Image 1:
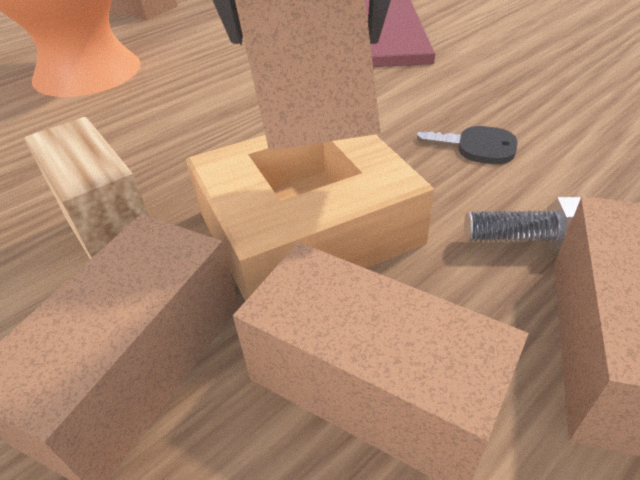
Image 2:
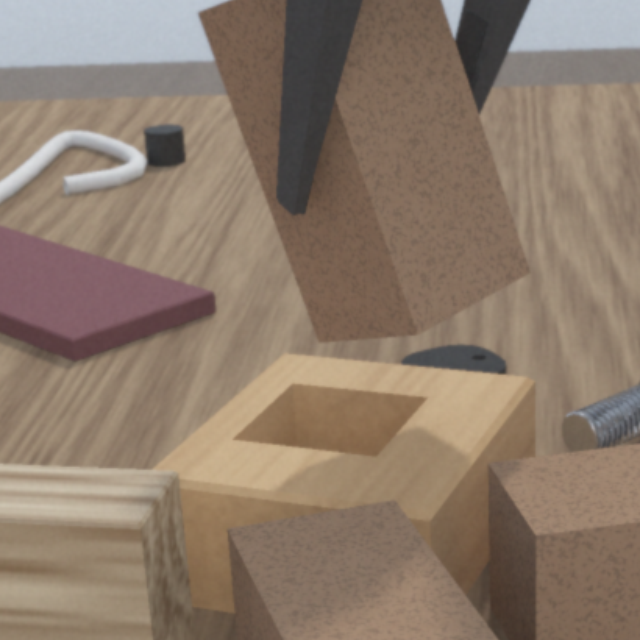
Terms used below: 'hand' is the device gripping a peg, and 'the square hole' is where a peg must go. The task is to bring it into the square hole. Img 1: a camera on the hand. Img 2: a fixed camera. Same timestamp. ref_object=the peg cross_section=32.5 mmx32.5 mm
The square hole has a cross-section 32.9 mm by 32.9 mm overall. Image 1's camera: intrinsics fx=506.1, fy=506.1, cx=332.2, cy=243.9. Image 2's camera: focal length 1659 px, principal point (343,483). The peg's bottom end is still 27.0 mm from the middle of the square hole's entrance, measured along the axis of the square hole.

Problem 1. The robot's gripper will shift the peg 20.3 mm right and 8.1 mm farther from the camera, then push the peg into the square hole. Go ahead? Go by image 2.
Not yet. That move goes the wrong way. Swing the peg's back end 17° right and 8° closer to the camera, pivoting on its tip. Roll it 27° counterclockwise, as seen from its back end. Move the peg 20.3 mm left and 8.1 mm farther from the camera. Then push it straight in.
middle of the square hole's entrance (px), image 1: (303,163)
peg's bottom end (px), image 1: (326,127)
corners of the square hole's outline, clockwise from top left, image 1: (247,154), (323,131), (362,173), (280,201)
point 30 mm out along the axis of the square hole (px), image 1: (297,90)
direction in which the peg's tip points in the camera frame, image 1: [0.16, 0.88, 0.45]
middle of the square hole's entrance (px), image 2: (332,418)
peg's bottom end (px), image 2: (423,308)
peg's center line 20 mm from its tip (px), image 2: (391,216)
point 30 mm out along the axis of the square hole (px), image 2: (324,286)
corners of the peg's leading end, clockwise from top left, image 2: (318,342), (428,285), (530,273), (418,335)
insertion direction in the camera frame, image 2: [0.05, 0.90, 0.43]
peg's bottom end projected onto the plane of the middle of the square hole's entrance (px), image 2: (427,428)
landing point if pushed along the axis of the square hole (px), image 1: (329,194)
